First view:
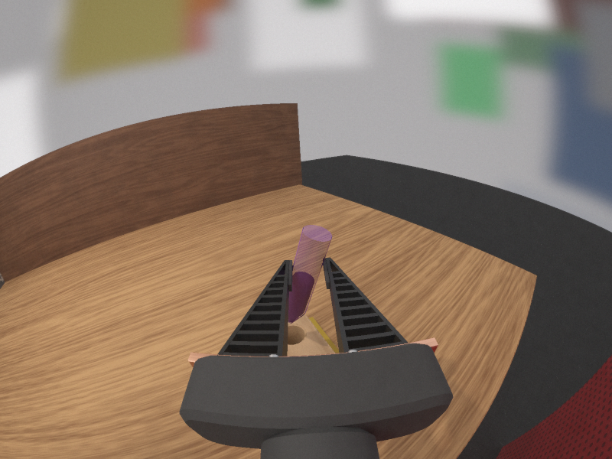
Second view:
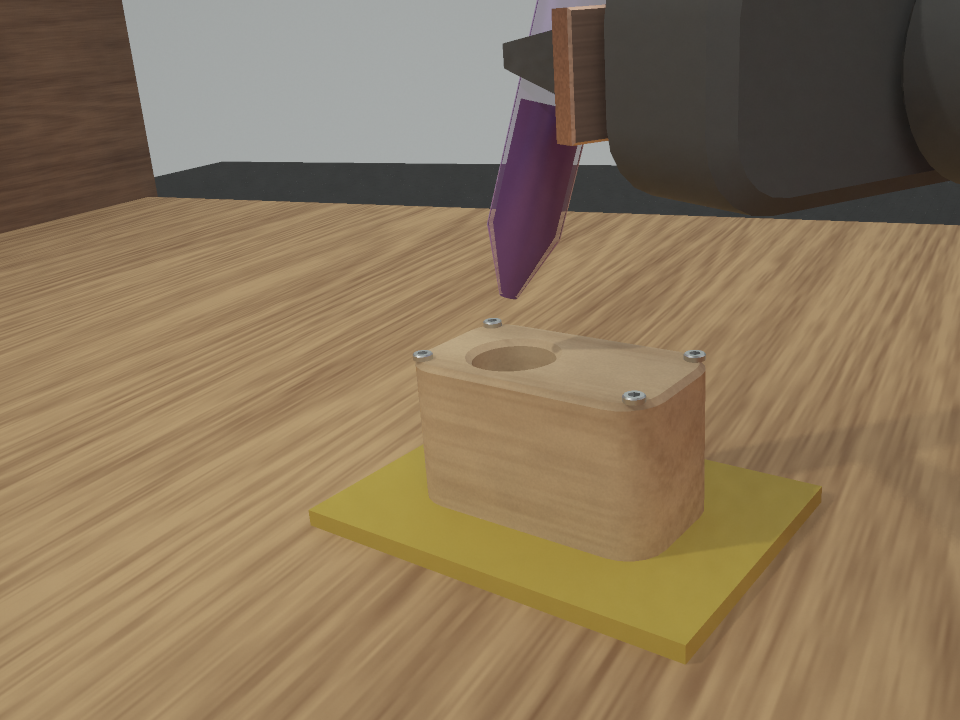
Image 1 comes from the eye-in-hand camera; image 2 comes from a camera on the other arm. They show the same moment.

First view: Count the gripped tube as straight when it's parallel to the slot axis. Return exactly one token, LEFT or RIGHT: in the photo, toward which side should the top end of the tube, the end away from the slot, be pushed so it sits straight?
LEFT

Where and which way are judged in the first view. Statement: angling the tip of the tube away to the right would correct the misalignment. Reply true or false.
true

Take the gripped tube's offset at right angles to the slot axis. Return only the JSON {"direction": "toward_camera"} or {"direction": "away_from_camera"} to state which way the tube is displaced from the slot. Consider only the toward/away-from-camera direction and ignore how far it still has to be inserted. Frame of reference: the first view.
{"direction": "away_from_camera"}

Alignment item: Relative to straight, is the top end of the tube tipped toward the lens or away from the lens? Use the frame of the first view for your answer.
The top end is tipped 7° toward the lens.

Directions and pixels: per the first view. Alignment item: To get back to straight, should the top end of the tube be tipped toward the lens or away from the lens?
The top end should be tipped 7° away from the lens.
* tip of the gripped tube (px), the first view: [290, 321]
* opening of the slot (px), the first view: [292, 333]
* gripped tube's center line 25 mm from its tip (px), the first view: [295, 304]
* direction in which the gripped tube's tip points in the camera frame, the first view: [-0.23, 0.84, 0.49]
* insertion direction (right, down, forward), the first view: [0.05, 0.90, 0.44]
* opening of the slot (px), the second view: [513, 354]
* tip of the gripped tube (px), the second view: [508, 296]
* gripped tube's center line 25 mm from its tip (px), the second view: [527, 216]
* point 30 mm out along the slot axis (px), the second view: [507, 259]
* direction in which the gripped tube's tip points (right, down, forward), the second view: [-0.21, 0.94, 0.27]
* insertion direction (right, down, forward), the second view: [0.07, 0.94, 0.34]
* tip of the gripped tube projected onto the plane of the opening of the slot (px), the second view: [511, 353]
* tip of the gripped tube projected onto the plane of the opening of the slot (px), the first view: [292, 332]
